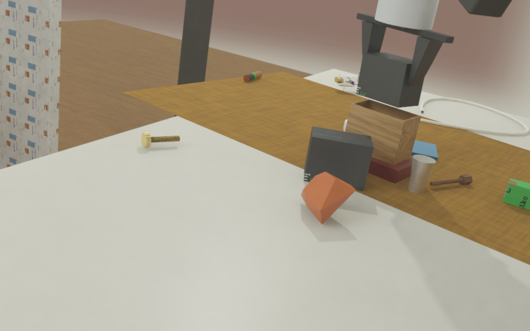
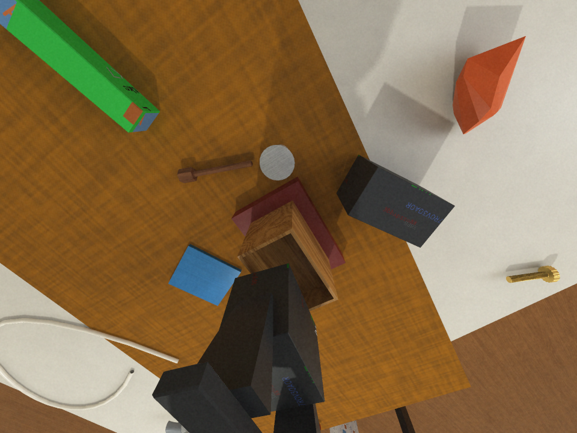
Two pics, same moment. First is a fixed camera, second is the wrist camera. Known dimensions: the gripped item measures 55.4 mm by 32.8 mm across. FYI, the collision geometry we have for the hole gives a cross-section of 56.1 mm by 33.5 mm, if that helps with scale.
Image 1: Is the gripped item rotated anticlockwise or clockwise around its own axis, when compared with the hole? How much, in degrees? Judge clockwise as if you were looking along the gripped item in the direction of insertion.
11.5° clockwise

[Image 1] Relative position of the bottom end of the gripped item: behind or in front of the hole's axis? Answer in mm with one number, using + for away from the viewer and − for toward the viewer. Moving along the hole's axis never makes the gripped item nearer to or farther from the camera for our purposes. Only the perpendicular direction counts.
+15

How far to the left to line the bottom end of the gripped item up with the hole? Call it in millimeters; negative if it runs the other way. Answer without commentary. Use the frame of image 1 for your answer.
-2

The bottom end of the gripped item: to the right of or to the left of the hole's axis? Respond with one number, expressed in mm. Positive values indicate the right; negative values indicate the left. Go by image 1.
-2

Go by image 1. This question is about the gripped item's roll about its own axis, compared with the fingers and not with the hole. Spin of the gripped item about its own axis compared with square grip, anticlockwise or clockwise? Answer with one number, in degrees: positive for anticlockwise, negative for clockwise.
0.0

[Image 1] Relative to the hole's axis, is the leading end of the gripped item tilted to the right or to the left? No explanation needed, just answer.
Right

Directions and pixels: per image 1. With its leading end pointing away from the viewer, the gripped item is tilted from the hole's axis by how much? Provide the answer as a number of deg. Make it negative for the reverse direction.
-1.3
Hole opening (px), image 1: (386, 109)
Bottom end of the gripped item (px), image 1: (386, 99)
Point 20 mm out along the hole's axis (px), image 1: (390, 90)
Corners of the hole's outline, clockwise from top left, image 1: (353, 103), (370, 100), (418, 115), (403, 120)
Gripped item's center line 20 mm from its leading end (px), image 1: (390, 80)
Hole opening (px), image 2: (290, 279)
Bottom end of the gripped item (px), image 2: (278, 303)
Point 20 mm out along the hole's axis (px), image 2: (289, 303)
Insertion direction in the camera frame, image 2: [0.01, -0.42, 0.91]
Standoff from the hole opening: 7 mm
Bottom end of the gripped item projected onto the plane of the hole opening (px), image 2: (279, 295)
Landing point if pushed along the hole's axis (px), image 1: (385, 105)

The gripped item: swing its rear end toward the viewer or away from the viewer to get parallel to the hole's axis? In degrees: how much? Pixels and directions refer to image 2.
2.2° toward
